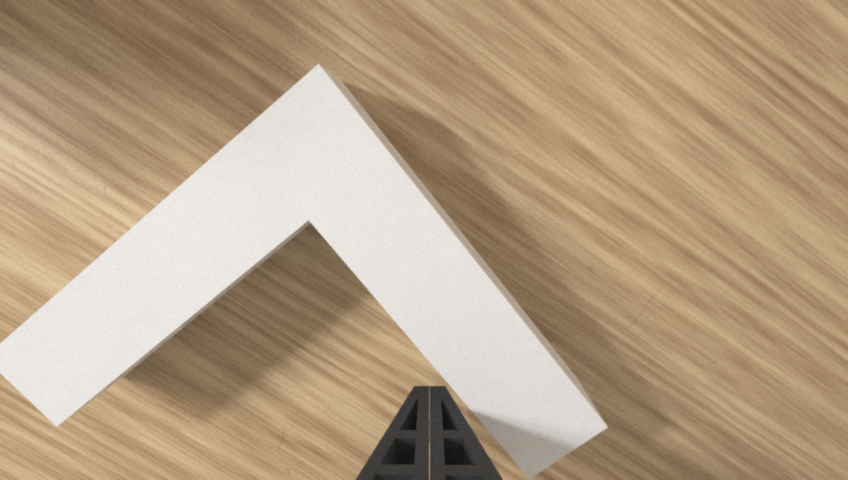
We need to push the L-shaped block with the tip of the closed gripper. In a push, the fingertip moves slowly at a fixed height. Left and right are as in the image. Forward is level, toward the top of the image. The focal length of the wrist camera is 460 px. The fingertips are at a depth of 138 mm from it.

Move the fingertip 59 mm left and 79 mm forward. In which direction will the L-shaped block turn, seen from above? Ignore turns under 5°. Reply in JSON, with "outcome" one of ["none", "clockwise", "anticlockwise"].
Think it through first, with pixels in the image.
The push goes from (429, 408) to (209, 139).
In the image, it goes mostly up.
The center of mass is at (317, 275).
The push's line passes through the center of mass.
Pushing up, through the center of mass, slides it with almost no turn.
Answer: {"outcome": "none"}
